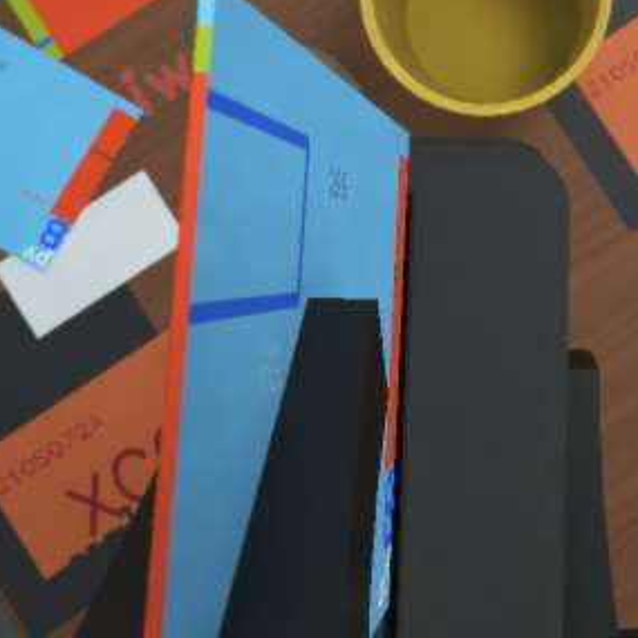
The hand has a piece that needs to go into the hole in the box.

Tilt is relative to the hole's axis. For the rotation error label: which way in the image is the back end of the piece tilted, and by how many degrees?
Left, 3.0°
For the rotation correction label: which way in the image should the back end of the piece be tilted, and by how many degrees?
Right, 3.0°
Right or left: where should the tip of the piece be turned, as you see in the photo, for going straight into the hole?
left
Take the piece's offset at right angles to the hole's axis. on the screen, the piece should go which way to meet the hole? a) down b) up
a
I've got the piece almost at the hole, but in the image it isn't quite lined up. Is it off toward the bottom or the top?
top
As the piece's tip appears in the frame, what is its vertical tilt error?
Tip tilted down
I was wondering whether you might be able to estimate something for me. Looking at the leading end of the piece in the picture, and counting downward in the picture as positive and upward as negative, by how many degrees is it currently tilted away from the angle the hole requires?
+6.7°
